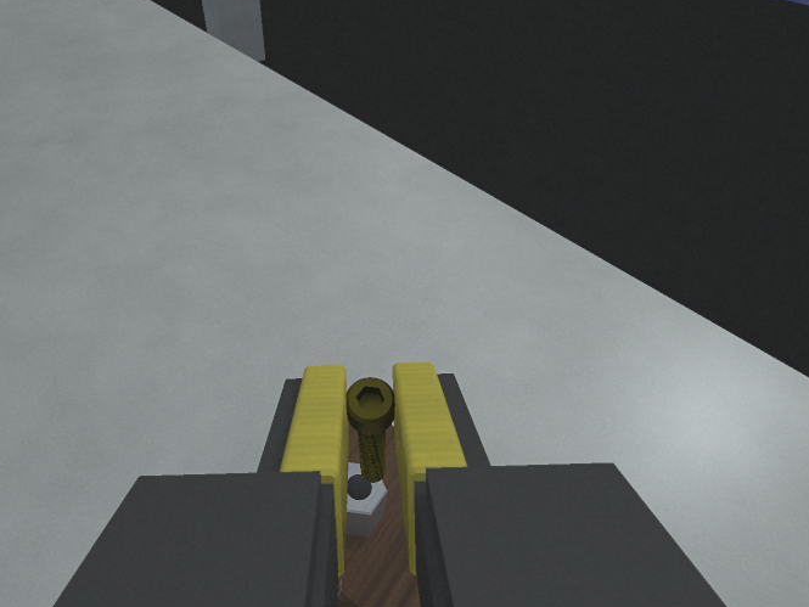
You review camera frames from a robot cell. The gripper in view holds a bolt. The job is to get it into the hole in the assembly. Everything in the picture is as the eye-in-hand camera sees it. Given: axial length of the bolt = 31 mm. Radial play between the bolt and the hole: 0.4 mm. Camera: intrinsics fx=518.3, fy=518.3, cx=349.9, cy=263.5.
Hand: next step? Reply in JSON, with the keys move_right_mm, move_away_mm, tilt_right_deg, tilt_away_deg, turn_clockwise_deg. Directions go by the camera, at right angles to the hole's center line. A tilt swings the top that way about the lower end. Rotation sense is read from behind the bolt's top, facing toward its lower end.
{"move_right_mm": -2.6, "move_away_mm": 2.8, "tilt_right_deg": 3, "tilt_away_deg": 5, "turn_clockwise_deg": 0}
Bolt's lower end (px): x=373, y=470
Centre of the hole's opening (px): x=359, y=486
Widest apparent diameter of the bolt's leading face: 25 px
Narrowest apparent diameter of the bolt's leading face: 24 px
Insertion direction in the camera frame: [-0.01, 0.72, 0.69]
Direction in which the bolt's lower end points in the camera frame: [0.05, 0.66, 0.75]
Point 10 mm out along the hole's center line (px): x=360, y=466
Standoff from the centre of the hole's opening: 14.9 mm
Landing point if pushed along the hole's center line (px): x=370, y=500
